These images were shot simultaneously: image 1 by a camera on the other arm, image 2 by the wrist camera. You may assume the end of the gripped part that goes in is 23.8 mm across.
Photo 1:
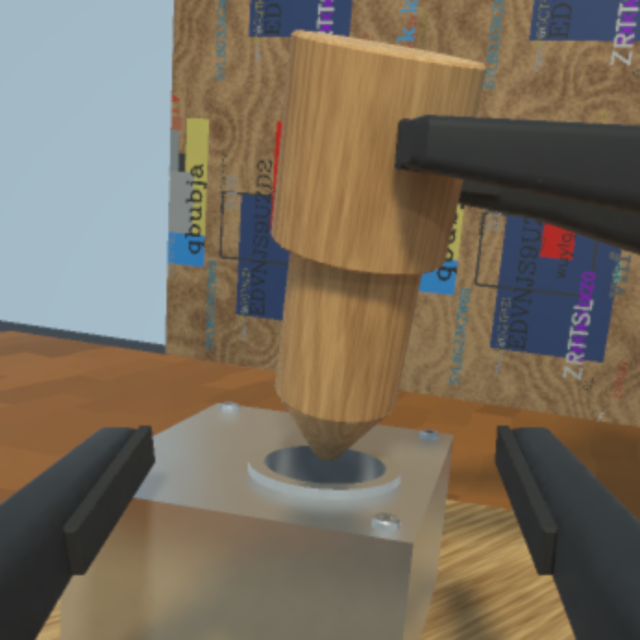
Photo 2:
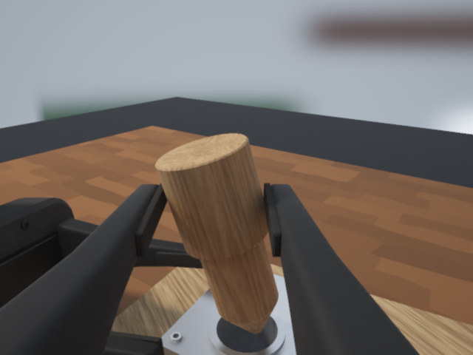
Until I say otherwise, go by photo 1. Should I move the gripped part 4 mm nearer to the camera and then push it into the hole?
Not yet. Swing the gripped part's back end 4° to the left and 14° further from the camera, pivoting on its tip. Then make that move, and slide it straight in.

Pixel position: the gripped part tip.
(326,453)

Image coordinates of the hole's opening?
(325,463)

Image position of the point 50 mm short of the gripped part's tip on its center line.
(364,208)

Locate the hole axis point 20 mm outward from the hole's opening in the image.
(333,364)

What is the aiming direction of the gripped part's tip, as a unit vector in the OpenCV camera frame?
[-0.16, 0.87, 0.46]

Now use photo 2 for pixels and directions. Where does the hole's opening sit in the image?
(247,328)

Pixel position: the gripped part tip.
(256,328)

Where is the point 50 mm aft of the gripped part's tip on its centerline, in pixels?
(222,218)

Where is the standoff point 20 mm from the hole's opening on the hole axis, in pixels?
(247,286)

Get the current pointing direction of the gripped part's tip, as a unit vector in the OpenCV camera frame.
[0.26, 0.90, 0.34]

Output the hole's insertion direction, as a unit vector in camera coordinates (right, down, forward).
[0.00, 0.93, 0.36]

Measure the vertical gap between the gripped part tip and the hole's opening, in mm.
1 mm

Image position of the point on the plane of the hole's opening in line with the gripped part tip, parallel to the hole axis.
(256,330)

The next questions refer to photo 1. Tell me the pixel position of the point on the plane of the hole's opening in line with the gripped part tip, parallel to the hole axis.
(326,457)

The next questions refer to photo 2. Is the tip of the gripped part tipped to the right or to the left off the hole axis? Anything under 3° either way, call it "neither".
right

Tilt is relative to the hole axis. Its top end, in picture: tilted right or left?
left
